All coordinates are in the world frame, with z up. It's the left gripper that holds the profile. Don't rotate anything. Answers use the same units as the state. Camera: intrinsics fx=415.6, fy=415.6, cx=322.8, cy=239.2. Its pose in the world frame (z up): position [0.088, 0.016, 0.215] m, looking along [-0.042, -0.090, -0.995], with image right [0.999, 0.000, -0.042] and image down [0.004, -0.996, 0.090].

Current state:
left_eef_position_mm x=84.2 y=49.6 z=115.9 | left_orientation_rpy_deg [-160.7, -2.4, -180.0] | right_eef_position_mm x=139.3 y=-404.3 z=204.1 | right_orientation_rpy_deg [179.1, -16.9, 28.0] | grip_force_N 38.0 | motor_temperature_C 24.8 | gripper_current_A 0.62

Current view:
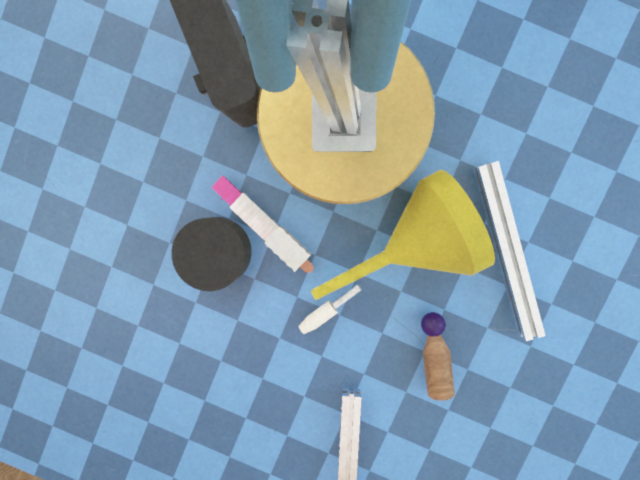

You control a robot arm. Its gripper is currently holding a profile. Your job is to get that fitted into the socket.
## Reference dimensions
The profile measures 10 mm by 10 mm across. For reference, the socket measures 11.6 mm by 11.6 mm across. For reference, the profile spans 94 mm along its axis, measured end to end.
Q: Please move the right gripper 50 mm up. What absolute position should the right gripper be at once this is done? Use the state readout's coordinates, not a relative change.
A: x=139.3 y=-404.3 z=254.1
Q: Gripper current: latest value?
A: 0.62 A
